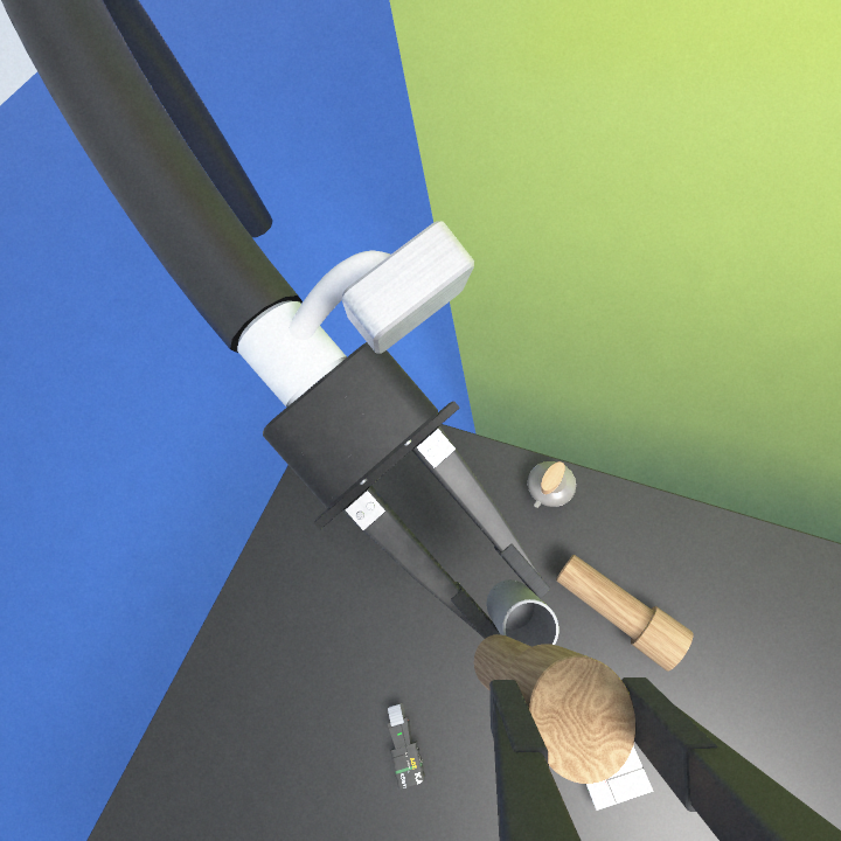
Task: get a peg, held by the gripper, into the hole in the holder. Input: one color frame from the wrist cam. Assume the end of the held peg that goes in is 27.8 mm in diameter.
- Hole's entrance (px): (530, 629)
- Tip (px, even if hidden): (498, 662)
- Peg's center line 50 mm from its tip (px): (530, 682)
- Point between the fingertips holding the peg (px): (569, 703)
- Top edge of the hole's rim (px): (530, 602)
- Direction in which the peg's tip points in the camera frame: [-0.11, 0.32, 0.94]
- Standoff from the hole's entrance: 4.0 mm
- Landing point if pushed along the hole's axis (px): (497, 659)

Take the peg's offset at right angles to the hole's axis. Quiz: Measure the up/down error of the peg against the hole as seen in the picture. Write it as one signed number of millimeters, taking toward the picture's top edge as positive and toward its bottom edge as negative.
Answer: -15.7 mm

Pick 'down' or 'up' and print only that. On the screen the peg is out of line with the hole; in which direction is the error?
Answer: down

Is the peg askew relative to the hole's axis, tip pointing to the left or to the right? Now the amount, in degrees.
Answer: Left, 4°

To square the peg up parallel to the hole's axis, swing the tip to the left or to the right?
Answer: Right

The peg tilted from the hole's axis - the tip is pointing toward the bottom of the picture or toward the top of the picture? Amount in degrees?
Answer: Down, 12°
